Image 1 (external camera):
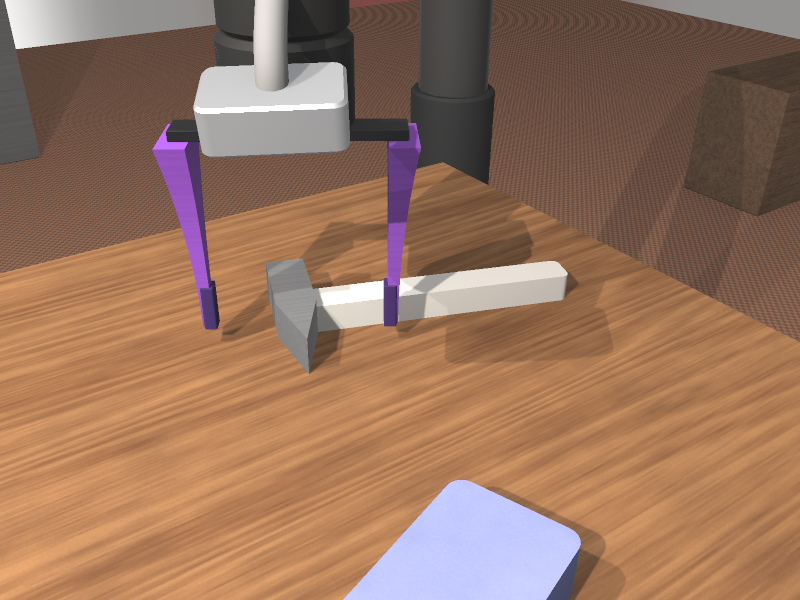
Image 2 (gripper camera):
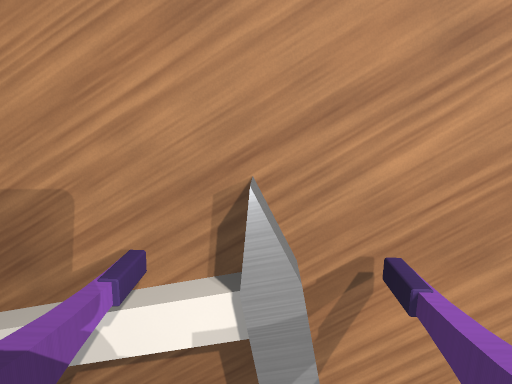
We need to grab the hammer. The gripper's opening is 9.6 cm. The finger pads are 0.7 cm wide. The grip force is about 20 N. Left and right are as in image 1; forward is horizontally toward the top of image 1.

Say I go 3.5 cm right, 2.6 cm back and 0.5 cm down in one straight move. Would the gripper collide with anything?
No.
